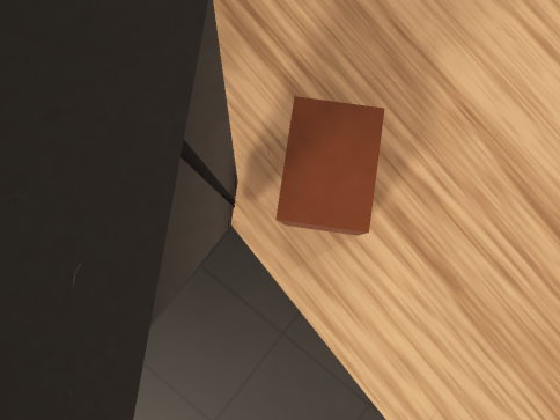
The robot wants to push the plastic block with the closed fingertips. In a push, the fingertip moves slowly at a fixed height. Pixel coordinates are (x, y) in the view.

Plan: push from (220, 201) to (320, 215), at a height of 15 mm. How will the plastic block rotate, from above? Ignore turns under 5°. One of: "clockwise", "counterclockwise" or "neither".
counterclockwise

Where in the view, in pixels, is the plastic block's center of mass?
(329, 173)

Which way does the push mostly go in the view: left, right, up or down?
right
